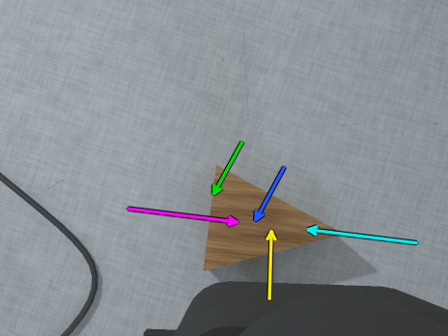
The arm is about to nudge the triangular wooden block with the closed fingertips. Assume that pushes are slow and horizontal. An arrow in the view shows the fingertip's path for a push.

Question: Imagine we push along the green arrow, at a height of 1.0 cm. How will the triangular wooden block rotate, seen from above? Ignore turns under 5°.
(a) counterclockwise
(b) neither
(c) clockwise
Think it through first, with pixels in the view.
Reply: The push goes from (241, 142) to (213, 193).
In the view, it goes mostly down.
The center of mass is at (253, 223).
The push's line passes left of the center of mass.
Pushing down, left of the center of mass, turns it counterclockwise.
Answer: a
